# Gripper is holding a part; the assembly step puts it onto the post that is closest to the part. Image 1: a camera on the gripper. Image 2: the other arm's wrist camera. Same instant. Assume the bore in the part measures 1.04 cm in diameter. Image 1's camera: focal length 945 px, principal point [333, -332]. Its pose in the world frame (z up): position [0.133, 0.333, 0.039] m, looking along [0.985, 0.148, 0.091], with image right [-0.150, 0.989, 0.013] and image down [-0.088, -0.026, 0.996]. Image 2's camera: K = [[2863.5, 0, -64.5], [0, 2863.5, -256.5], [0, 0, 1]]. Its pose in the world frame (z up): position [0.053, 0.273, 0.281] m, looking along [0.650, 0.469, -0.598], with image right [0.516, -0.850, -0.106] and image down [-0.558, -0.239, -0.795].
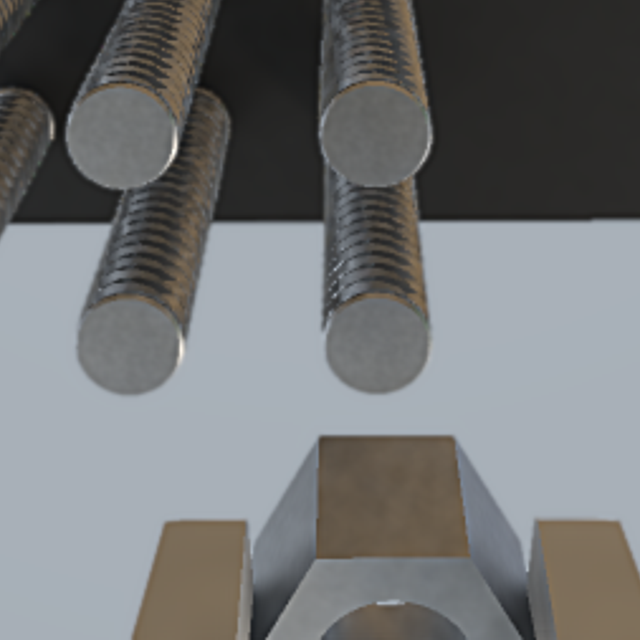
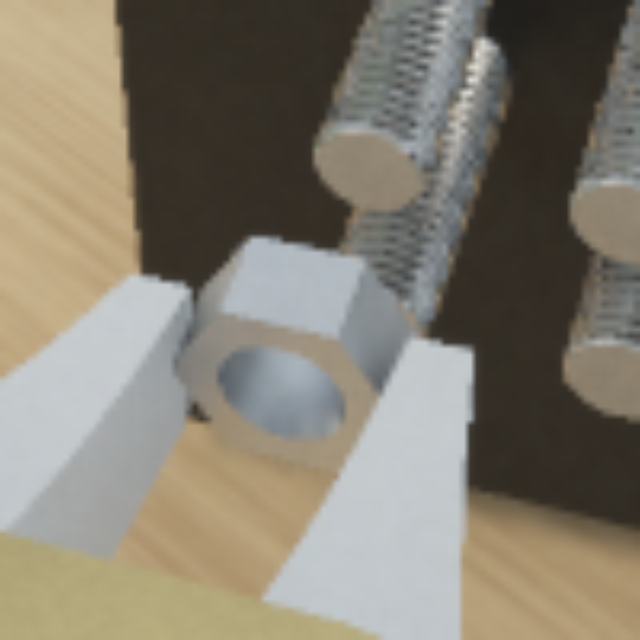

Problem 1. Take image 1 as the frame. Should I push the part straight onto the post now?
Yes. It's lined up and straight, so guide it straight on.
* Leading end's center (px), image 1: [387, 537]
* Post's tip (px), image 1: [377, 346]
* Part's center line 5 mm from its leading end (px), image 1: [390, 615]
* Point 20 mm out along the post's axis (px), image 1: [388, 591]
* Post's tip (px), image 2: [368, 171]
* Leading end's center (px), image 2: [312, 314]
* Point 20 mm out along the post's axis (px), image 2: [300, 346]
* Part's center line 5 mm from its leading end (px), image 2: [294, 360]
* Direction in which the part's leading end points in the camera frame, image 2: [0.38, -0.59, 0.72]
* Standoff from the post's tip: 16.5 mm
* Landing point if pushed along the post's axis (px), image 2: [367, 171]
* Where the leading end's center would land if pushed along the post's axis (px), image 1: [377, 346]
